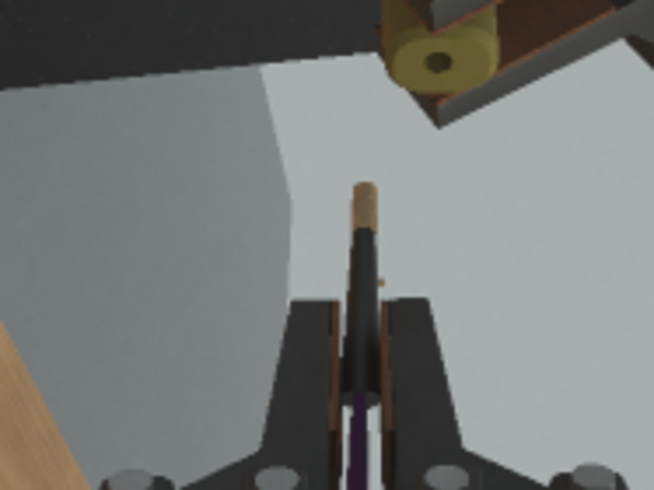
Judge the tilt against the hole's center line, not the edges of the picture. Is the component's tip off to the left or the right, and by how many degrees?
The right, 2°
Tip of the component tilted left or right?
Right
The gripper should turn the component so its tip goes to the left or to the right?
So the tip goes to the left.
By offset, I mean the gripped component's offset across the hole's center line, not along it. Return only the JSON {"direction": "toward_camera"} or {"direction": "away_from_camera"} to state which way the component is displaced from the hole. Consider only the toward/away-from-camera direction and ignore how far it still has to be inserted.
{"direction": "away_from_camera"}
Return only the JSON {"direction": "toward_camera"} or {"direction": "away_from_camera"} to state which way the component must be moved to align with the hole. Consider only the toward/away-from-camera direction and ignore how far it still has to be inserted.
{"direction": "toward_camera"}
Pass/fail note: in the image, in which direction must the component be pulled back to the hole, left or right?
Right
